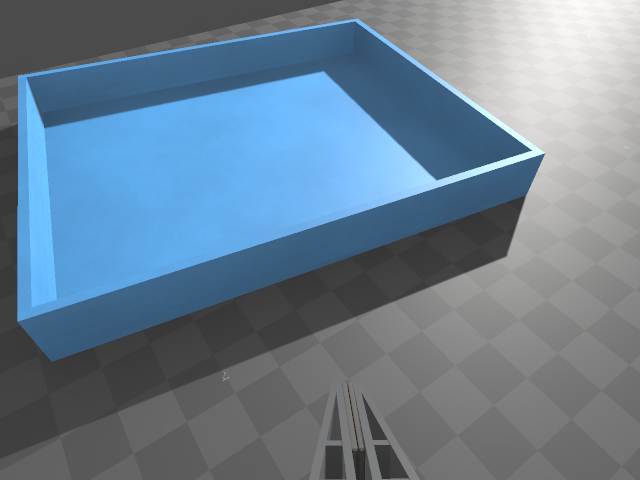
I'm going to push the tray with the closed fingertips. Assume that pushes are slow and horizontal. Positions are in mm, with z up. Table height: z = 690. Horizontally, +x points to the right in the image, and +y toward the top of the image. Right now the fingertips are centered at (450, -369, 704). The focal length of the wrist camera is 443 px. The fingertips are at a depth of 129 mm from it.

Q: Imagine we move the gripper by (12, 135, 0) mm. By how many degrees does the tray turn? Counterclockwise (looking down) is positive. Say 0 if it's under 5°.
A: 20
